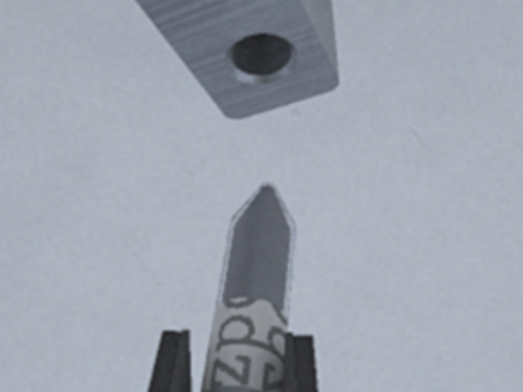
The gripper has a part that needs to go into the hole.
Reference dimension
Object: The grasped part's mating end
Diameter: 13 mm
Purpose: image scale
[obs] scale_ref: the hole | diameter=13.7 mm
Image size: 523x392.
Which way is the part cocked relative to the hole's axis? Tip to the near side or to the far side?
far side
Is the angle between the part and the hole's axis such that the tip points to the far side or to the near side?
far side
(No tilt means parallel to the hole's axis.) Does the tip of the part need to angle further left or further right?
Further left
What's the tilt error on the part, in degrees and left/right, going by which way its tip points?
7° right
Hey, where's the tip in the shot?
(268, 187)
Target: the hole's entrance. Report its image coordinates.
(261, 59)
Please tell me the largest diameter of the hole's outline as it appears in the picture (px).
61 px
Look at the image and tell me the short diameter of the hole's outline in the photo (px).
42 px
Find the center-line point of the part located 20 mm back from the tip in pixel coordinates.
(258, 261)
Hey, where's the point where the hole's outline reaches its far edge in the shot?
(262, 80)
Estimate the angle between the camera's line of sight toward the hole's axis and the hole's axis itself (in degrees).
49 degrees
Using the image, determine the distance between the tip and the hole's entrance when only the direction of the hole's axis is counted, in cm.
3.40 cm
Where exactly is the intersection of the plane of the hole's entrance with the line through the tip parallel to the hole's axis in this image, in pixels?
(262, 55)
